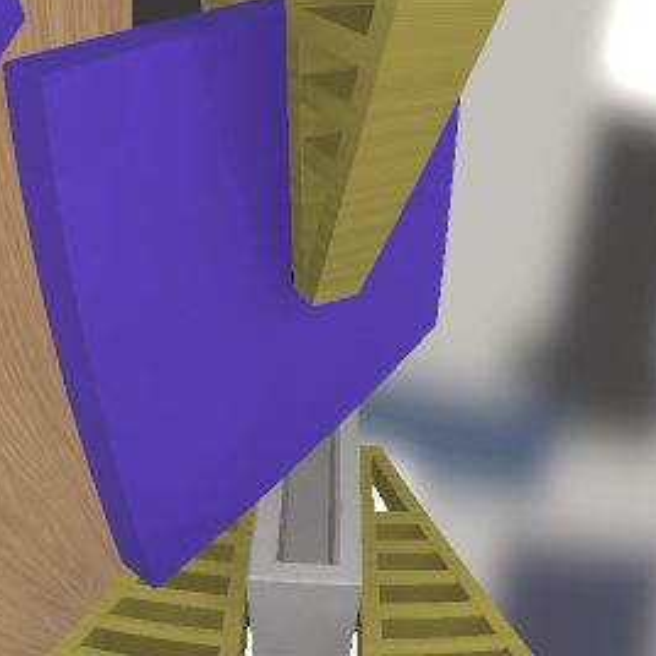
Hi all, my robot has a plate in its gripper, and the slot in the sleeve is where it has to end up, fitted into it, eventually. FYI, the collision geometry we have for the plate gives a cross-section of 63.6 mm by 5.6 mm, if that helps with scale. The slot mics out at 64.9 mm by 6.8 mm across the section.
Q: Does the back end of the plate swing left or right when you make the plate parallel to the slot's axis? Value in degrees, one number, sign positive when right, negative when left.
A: +2
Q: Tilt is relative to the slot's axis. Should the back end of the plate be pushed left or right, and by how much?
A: Right, 2°
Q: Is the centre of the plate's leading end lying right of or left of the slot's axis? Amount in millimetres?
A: 0.6 mm left
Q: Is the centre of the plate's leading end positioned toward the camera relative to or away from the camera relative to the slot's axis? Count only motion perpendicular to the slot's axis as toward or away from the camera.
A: toward
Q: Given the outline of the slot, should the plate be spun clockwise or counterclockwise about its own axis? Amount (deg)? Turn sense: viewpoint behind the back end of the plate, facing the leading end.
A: 35 deg counterclockwise
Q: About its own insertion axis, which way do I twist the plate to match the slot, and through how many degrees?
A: Counterclockwise, through 35 degrees.
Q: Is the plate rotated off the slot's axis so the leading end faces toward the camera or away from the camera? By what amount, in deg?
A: 1 deg away
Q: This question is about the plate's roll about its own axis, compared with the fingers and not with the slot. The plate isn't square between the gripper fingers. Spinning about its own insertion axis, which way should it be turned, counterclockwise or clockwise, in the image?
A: clockwise
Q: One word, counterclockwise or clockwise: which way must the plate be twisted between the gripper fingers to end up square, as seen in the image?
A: clockwise
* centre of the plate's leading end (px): (307, 431)
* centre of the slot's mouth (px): (314, 386)
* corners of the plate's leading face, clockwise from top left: (122, 563), (407, 314), (436, 325), (155, 590)
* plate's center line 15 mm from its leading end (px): (307, 352)
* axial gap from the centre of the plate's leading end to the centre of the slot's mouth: 2.0 mm
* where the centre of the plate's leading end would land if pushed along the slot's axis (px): (307, 441)
